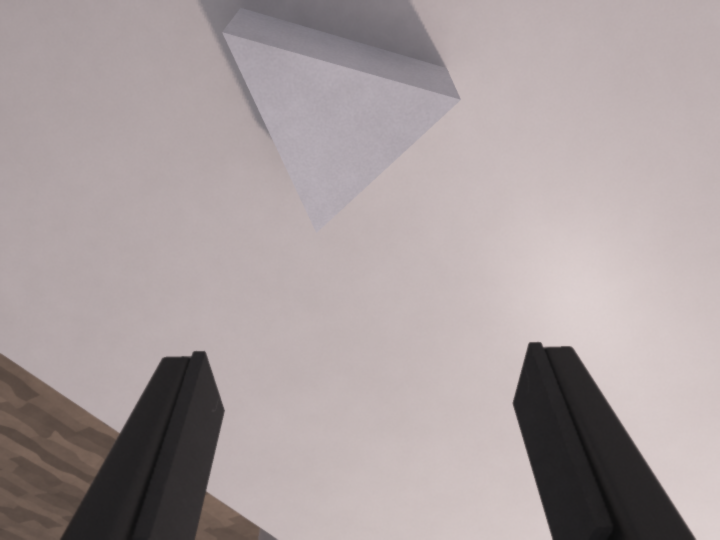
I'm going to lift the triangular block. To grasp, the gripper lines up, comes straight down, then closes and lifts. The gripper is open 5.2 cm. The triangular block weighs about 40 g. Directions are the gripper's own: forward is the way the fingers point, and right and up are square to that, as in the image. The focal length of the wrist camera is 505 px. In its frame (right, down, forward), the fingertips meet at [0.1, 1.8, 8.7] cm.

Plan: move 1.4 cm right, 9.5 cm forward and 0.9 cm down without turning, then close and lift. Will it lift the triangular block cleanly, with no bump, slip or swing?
No.

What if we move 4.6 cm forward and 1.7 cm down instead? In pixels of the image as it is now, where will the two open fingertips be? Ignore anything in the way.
[264, 282] and [461, 277]

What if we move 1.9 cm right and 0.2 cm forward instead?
[327, 367] and [625, 359]

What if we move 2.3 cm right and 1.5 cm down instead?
[353, 427] and [628, 421]

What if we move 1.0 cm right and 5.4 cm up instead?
[203, 47] and [703, 31]

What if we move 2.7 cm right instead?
[375, 376] and [679, 368]
